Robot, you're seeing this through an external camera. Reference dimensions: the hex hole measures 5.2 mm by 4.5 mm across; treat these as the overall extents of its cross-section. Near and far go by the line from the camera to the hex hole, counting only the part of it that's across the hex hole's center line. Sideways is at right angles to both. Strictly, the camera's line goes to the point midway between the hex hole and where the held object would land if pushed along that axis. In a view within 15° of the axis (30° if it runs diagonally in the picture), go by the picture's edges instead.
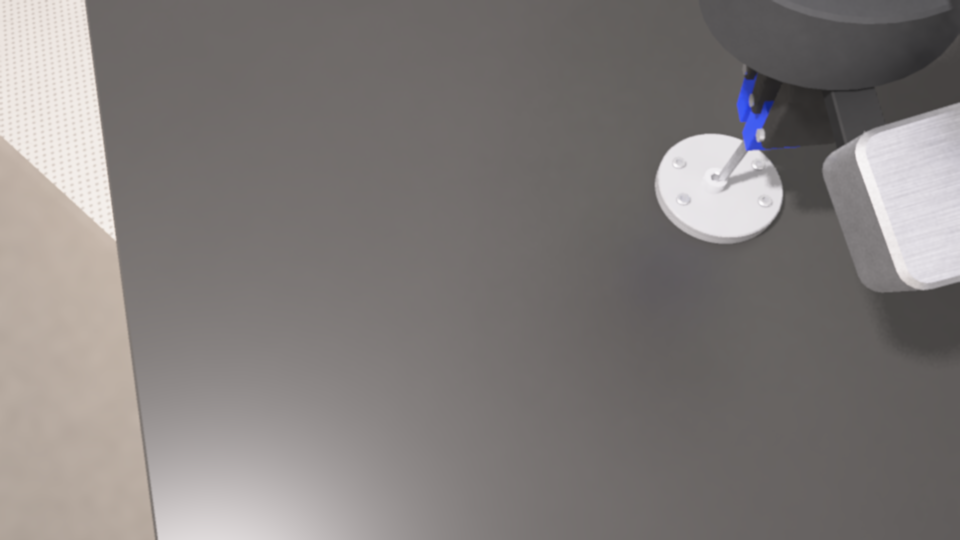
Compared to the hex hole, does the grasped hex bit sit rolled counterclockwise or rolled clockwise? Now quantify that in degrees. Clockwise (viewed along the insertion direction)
Hard to tell from this view: probably between 17° clockwise and 12° counterclockwise. A closer look or another angle would help.
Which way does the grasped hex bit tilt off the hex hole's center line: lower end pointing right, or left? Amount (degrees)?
4° left
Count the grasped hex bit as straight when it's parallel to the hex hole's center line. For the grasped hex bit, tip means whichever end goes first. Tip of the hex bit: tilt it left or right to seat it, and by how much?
Right by 4°
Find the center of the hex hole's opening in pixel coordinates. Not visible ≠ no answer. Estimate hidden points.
[716, 177]
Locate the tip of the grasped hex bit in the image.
[722, 177]
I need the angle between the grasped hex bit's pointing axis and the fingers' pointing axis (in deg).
11
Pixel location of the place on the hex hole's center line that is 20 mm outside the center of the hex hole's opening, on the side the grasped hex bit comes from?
[731, 151]
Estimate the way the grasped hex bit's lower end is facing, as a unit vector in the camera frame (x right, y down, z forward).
[-0.03, 0.40, 0.92]
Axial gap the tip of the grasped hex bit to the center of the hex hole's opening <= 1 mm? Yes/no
yes
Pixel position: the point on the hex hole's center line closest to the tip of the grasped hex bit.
[716, 176]
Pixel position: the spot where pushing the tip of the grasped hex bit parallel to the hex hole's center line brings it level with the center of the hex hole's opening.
[722, 178]
